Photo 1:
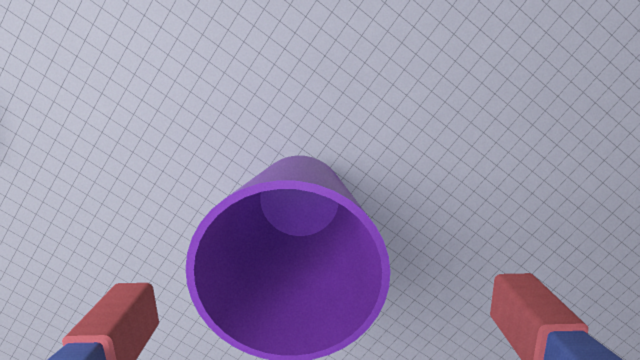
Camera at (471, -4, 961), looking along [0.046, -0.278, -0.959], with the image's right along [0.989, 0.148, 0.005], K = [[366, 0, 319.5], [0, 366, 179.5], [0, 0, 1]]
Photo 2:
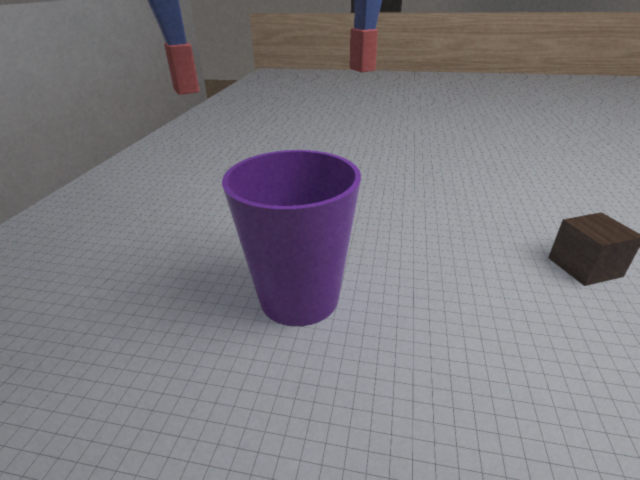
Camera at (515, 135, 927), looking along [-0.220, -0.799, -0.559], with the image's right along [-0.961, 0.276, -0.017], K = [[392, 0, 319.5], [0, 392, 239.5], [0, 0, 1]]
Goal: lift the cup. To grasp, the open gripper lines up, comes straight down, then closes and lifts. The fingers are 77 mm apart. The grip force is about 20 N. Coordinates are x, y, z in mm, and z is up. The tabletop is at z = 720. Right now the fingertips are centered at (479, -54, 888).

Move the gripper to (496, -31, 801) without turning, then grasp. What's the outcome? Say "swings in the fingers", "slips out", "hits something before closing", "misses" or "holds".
misses

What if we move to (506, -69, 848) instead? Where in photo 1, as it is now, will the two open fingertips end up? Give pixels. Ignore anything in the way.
(279, 282) and (500, 276)

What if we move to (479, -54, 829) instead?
(221, 211) and (421, 206)
